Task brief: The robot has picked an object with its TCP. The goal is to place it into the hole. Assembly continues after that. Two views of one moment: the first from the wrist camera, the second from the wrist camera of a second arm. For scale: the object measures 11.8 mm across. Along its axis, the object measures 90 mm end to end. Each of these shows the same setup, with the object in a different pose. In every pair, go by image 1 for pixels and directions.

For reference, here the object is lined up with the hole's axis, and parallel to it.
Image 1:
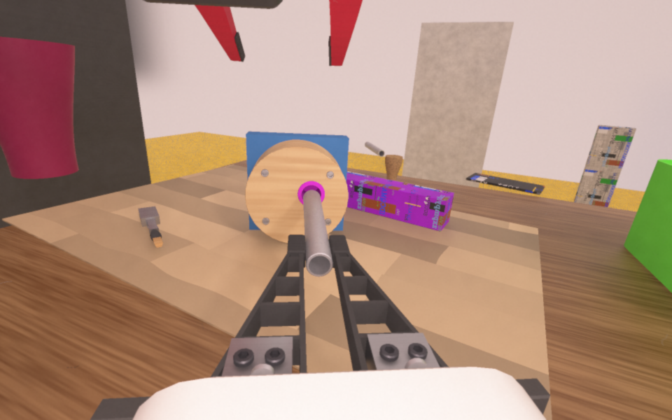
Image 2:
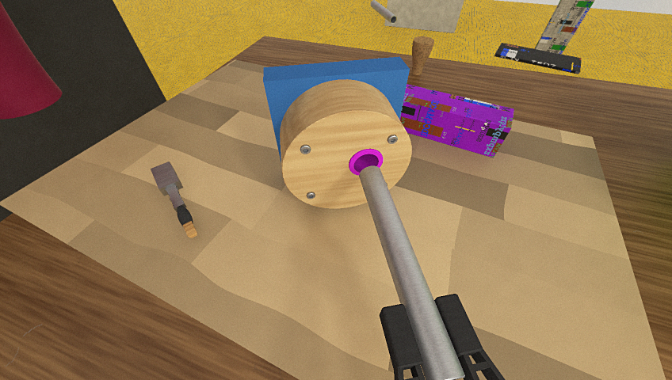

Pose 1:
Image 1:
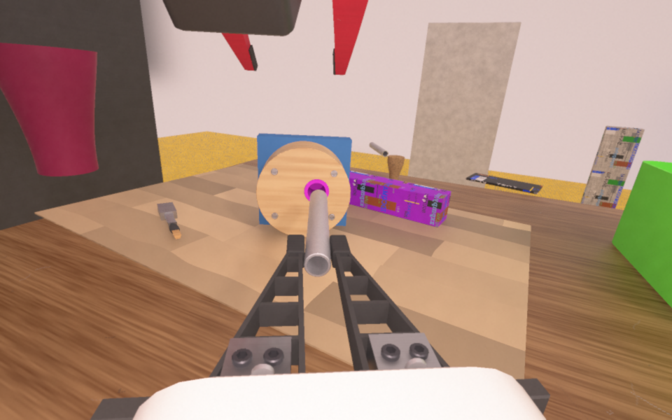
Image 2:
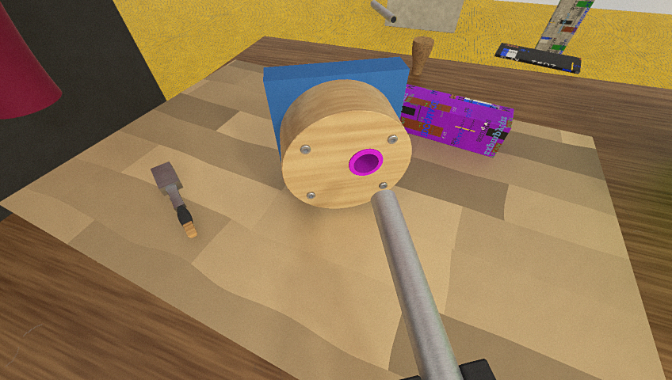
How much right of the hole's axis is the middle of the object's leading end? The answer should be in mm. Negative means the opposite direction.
0.9
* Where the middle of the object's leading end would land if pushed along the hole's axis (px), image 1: (317, 185)

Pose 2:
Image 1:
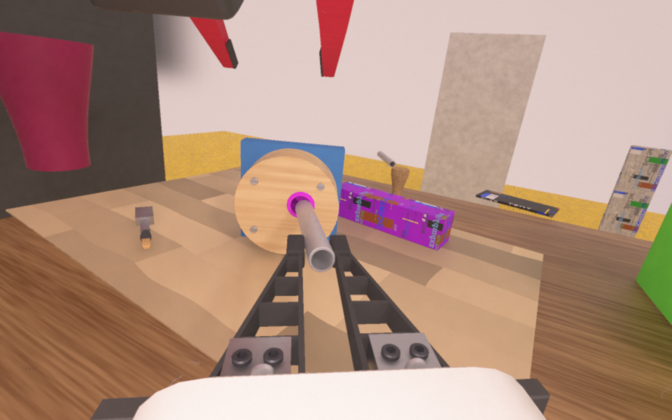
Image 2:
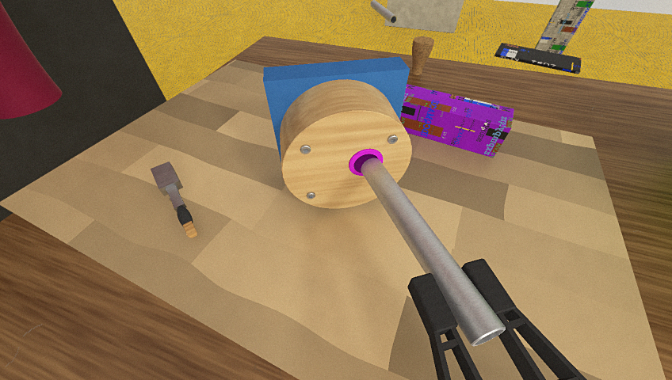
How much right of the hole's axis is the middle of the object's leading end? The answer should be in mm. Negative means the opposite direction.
2.5
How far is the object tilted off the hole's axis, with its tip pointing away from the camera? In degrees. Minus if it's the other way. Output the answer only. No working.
7
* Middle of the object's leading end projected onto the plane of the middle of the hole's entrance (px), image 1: (304, 207)

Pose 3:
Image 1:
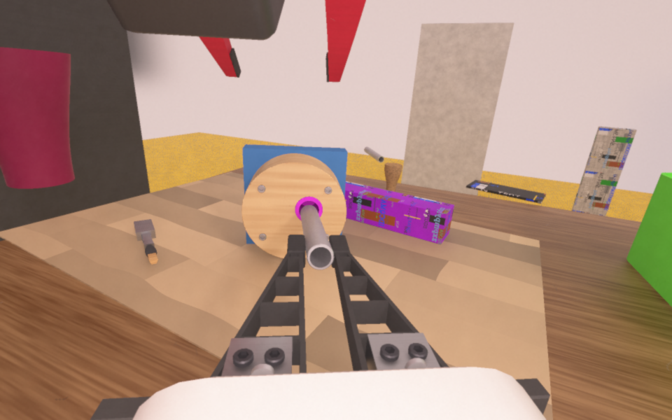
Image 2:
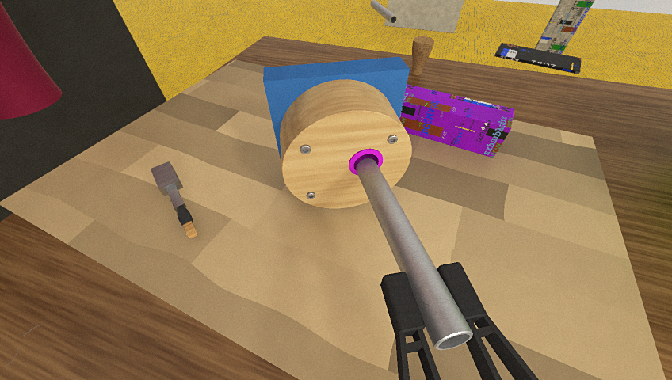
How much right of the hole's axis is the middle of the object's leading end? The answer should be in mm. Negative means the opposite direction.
-0.2
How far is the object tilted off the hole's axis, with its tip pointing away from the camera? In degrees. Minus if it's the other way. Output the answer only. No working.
9
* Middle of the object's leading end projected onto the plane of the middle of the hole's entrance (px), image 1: (308, 212)

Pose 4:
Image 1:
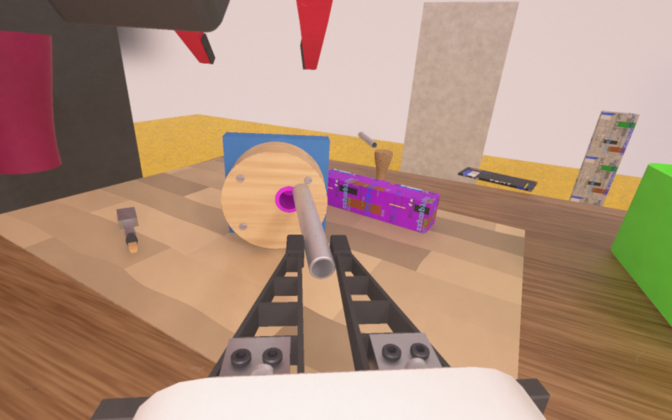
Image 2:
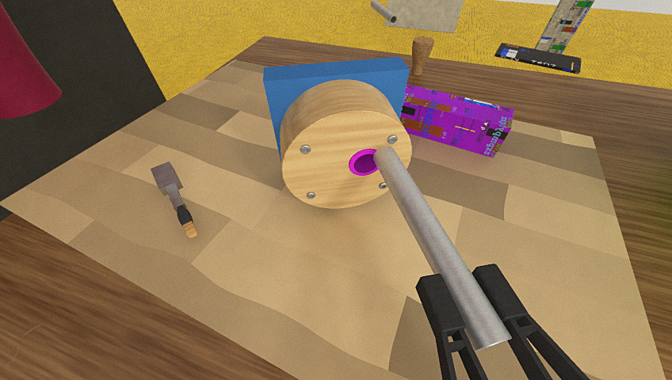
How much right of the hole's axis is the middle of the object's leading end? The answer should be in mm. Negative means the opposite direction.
8.0
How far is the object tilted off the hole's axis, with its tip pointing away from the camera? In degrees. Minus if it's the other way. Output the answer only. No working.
-1
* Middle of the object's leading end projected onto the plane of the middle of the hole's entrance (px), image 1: (301, 190)
